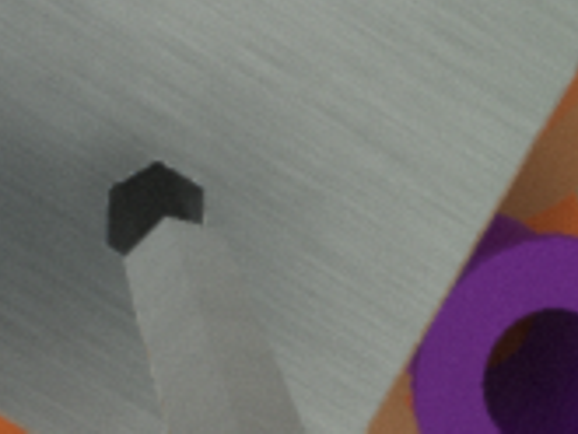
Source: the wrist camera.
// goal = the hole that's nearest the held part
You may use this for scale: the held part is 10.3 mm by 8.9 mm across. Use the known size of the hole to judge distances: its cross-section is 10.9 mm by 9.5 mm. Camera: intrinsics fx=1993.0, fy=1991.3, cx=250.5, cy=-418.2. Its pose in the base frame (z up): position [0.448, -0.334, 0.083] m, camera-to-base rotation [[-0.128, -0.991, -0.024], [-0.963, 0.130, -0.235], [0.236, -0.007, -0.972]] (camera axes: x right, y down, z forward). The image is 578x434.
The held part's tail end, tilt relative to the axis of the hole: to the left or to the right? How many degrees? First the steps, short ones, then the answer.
Tip at (179, 272)
20 mm back along its center line: (213, 373)
If it were straight, that would be at (208, 343)
The difference has a component of 6.0 px to the right
At about 12.8 px/mm, that's 6.0 / 12.8 = 0.5 mm
Its tail end leans asin(0.5 / 20) = 1° that way, so its tip points to the left
So: 1° right
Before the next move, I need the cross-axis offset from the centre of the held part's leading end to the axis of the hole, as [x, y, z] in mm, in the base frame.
[-0.1, 0.1, 0.0]
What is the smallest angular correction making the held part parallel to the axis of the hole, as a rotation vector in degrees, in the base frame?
[0, 7, -1]
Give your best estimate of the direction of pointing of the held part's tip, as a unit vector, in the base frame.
[0.05, -0.08, -1.00]
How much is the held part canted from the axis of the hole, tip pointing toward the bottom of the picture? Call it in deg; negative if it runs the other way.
-7
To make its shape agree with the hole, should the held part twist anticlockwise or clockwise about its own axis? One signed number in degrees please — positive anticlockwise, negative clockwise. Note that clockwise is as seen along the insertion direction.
-16
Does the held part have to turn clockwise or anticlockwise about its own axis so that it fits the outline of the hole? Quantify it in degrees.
16° clockwise
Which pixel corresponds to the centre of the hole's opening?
(156, 217)
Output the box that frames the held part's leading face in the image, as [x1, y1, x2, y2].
[124, 218, 233, 325]
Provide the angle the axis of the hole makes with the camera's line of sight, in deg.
15
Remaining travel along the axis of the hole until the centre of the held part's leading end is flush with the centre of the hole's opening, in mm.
Unclear from nearly end-on: roughly 8 to 29 mm. A side view would help.
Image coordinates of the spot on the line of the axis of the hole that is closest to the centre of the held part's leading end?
(178, 273)
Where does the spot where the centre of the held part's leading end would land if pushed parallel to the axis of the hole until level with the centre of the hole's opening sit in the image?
(156, 216)
